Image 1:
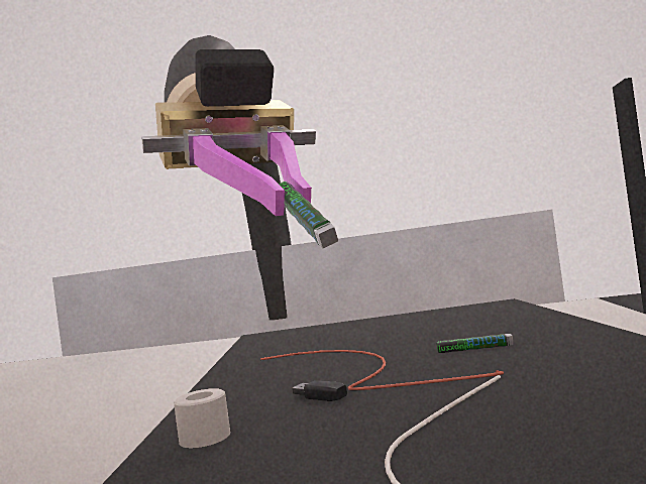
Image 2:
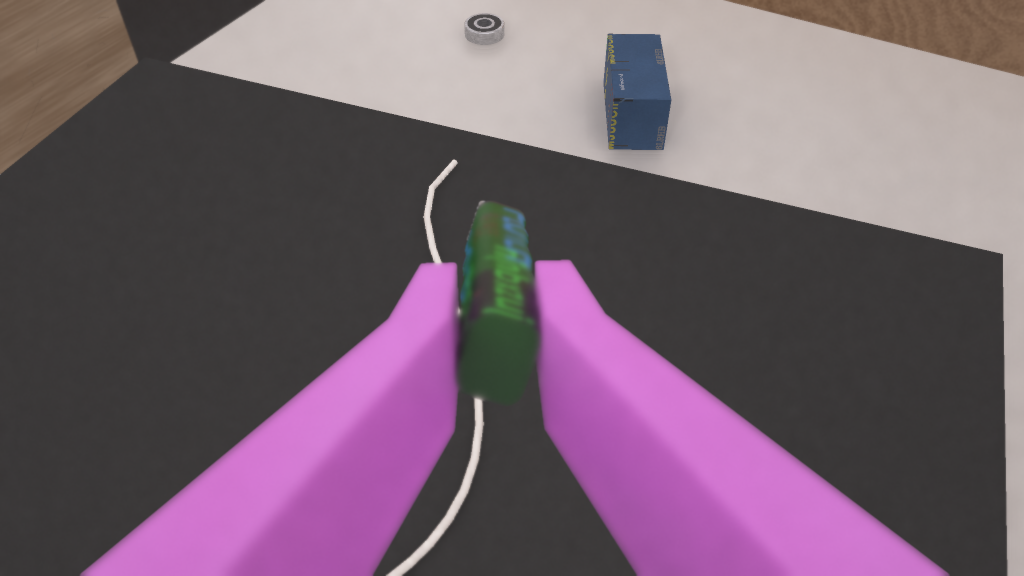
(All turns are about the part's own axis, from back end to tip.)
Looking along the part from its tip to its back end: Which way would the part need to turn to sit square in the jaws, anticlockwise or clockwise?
clockwise
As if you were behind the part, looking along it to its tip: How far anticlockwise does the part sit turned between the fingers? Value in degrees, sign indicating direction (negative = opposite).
-19.6
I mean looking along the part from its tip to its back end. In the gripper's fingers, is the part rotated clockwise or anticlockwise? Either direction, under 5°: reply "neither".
anticlockwise
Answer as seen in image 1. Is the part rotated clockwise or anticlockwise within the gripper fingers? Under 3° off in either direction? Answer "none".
anticlockwise
